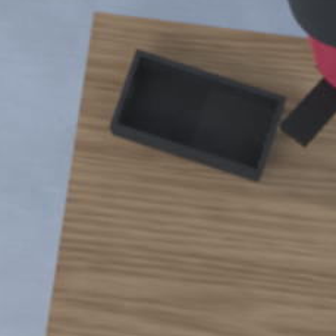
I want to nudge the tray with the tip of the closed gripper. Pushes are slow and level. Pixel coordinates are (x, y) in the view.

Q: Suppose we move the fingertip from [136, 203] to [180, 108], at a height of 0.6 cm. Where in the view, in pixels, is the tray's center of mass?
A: [197, 117]

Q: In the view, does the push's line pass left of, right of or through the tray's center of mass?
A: Left of it

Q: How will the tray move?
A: It slides, and turns clockwise by about 40° (seen from above).
